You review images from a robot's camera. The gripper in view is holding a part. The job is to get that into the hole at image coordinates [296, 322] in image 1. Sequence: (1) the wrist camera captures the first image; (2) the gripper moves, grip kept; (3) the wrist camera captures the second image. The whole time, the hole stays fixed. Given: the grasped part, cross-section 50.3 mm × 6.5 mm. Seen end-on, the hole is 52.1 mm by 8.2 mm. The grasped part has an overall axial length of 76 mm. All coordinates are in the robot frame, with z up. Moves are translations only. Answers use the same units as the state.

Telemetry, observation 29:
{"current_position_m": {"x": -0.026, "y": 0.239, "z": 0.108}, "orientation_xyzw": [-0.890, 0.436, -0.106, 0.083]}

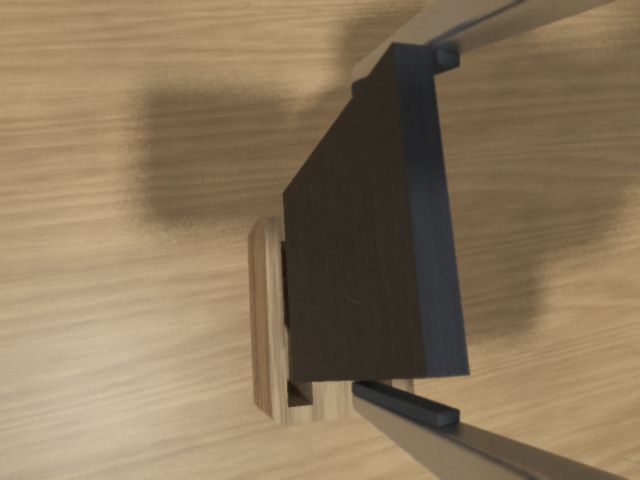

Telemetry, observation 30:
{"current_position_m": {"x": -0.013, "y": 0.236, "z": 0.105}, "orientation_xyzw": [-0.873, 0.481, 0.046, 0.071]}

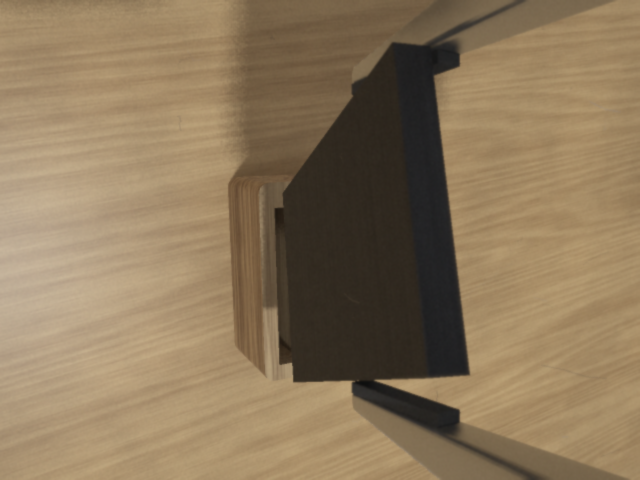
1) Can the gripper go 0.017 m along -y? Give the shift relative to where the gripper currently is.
{"x": 0.000, "y": -0.017, "z": 0.000}
